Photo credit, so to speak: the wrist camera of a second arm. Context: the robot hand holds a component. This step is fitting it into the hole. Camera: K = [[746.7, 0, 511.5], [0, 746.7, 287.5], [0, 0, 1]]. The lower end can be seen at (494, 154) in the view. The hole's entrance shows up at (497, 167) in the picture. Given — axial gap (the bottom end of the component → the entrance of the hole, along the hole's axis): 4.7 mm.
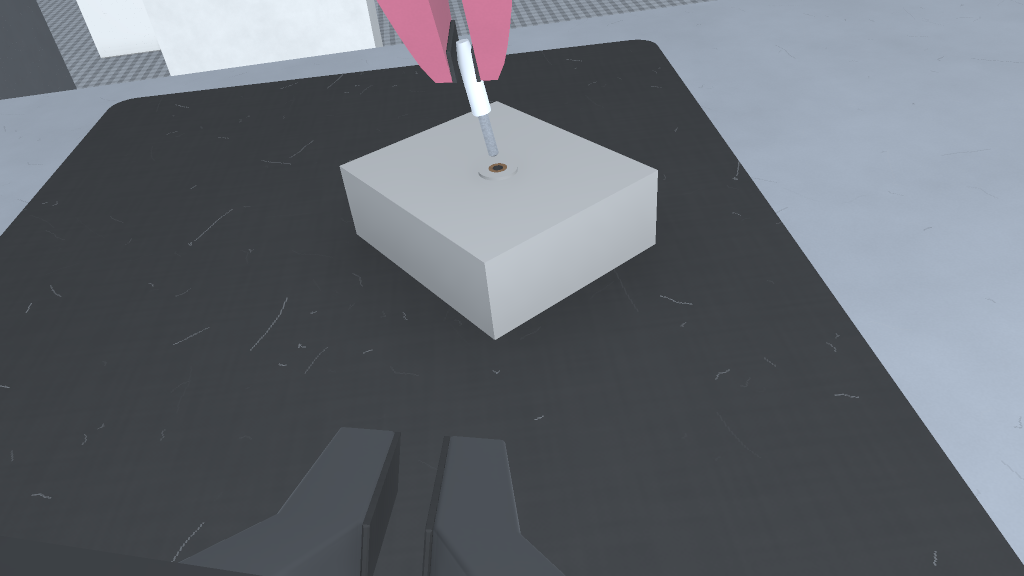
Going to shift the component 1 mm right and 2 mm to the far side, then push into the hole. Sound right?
No. That move goes the wrong way. Tilt the component's rear end 8.7 deg right and 3.0 deg to the near side, pivoting on its lower end. Shift the component 1 mm right and 2 mm to the near side. Then push it straight in.
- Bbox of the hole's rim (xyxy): [492, 165, 503, 170]
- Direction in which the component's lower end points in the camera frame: [0.24, 0.80, 0.56]
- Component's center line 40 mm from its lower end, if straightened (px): (482, 54)
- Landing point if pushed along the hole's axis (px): (495, 165)
